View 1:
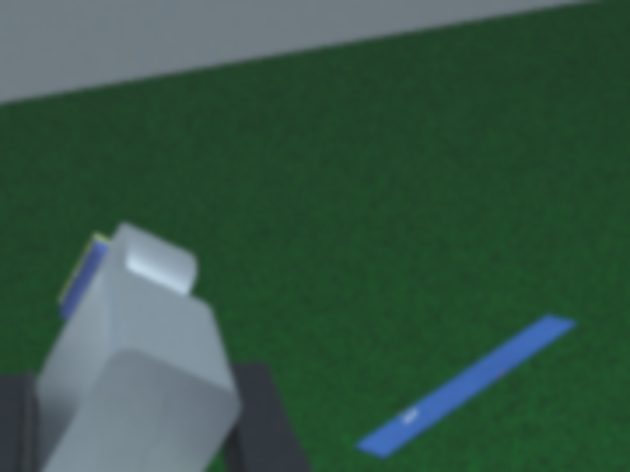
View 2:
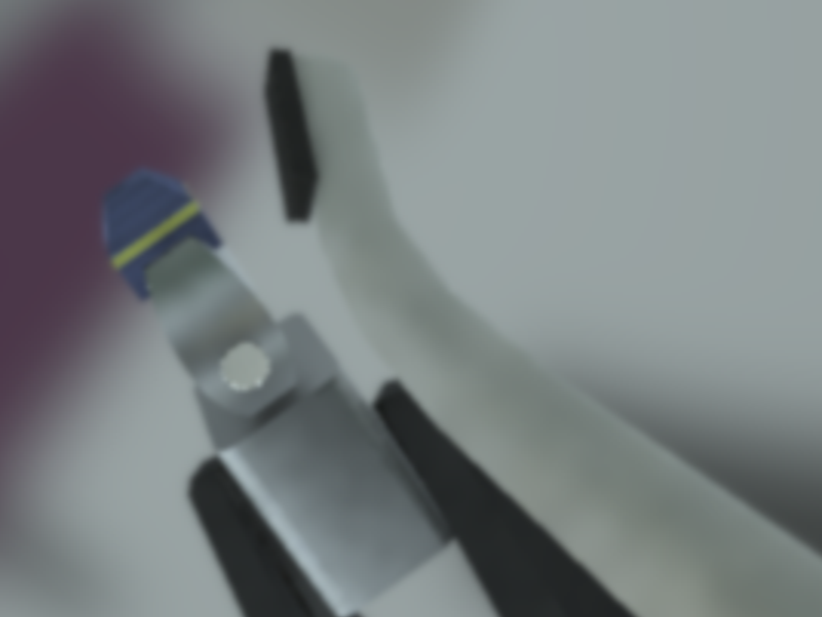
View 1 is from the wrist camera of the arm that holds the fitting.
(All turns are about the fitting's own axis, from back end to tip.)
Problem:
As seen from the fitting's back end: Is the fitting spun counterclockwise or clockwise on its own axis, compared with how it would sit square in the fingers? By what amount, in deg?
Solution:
31° clockwise

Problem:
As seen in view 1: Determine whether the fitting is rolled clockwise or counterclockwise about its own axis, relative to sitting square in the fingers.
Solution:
clockwise

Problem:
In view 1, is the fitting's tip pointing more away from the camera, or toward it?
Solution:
away

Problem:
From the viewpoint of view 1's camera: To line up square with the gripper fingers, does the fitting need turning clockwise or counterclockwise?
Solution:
counterclockwise
